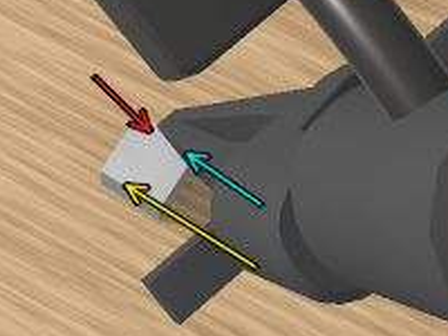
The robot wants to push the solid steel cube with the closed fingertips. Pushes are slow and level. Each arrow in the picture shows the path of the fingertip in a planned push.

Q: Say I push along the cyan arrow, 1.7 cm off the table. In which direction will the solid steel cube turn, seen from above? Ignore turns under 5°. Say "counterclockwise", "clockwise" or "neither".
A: counterclockwise
